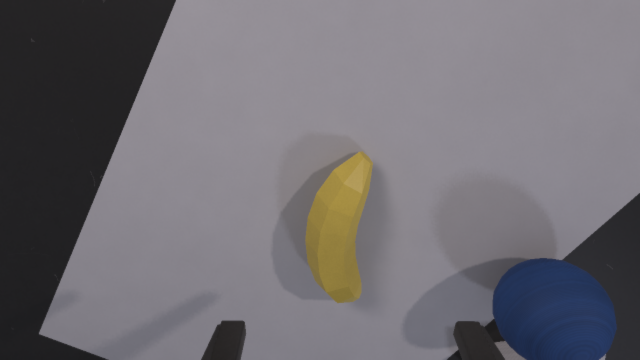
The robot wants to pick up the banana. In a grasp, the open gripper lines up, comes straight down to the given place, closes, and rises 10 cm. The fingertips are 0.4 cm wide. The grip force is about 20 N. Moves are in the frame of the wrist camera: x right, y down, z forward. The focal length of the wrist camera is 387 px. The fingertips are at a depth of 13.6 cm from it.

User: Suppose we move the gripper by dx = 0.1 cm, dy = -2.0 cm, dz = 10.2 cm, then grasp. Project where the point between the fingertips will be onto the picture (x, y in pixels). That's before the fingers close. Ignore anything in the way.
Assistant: [339, 230]

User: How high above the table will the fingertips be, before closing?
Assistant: 0.2 cm

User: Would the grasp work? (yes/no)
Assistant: yes
